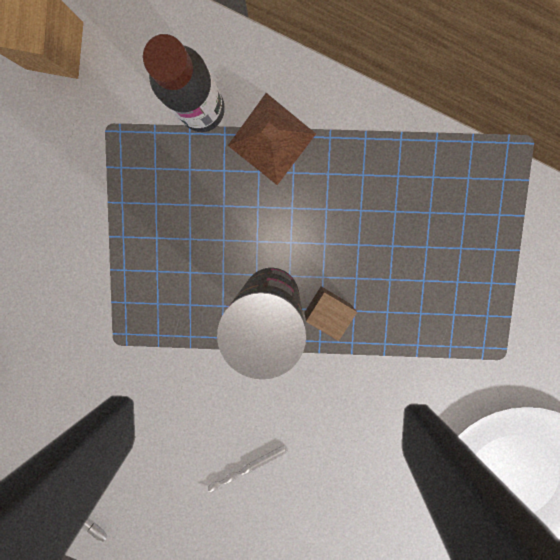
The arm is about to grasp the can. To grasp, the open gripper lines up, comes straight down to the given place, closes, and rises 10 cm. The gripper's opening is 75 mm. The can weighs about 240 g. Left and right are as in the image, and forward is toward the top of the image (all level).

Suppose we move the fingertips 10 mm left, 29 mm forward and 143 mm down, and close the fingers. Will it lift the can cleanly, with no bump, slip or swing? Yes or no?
No
